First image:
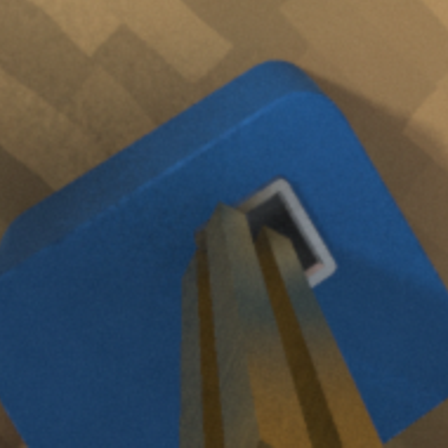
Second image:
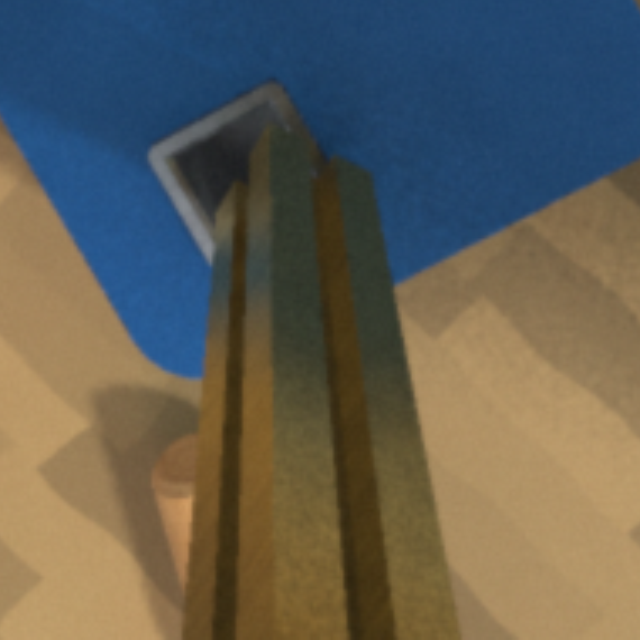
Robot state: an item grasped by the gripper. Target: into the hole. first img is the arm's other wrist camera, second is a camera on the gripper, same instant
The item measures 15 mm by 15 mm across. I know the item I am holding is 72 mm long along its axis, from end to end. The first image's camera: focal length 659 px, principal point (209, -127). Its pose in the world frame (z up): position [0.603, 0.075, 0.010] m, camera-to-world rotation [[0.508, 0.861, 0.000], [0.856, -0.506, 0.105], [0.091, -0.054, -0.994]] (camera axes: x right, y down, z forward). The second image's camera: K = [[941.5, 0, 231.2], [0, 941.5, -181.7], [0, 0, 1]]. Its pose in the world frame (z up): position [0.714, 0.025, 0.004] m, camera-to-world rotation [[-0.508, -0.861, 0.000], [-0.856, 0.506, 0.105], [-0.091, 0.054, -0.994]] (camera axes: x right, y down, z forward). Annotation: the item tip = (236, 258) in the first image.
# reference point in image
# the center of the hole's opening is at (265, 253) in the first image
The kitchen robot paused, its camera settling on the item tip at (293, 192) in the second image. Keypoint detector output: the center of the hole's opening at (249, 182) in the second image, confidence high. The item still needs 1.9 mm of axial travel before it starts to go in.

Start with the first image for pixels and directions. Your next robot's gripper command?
Swing the item's tail end 9.3° to the far side, pivoting on its tip. Twist it 31.3° clockwise, as seen from its tail end. Shift the item 0.0056 m right and 0.0019 m to the far side. Then guide it straight in.
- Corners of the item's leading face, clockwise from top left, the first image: (218, 200), (289, 239), (253, 318), (181, 278)
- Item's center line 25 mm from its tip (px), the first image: (248, 319)
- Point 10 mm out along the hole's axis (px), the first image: (275, 282)
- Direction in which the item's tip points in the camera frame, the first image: [-0.03, 0.21, 0.98]
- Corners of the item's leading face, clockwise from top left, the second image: (269, 121), (371, 172), (316, 261), (216, 212)
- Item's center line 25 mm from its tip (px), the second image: (300, 333)
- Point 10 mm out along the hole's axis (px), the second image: (243, 218)
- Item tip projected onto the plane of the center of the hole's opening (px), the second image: (293, 186)
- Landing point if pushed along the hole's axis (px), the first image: (234, 253)

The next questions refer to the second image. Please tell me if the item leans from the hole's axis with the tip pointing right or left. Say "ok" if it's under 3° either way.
Left
